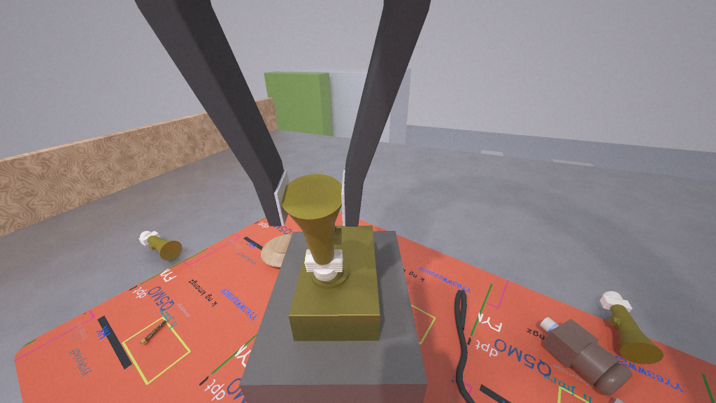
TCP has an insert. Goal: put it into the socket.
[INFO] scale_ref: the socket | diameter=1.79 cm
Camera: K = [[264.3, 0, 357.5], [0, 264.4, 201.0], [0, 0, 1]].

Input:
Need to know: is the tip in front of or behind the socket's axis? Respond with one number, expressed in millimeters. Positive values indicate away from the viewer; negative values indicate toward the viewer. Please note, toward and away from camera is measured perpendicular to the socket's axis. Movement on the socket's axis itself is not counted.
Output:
-6.1
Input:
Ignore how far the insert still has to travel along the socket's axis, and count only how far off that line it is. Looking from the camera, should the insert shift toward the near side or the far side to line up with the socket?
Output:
Far side
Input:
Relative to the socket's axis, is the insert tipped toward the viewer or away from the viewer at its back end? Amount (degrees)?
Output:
toward, 17°
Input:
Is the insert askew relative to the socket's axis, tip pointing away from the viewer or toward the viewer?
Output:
away
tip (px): (326, 270)
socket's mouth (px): (329, 271)
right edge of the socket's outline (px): (342, 270)
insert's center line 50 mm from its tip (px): (317, 222)
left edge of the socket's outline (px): (316, 273)
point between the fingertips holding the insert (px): (316, 212)
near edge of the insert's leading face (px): (327, 281)
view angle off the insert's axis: 29°
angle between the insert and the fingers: 9°
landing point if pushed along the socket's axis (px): (326, 278)
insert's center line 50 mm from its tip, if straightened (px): (319, 204)
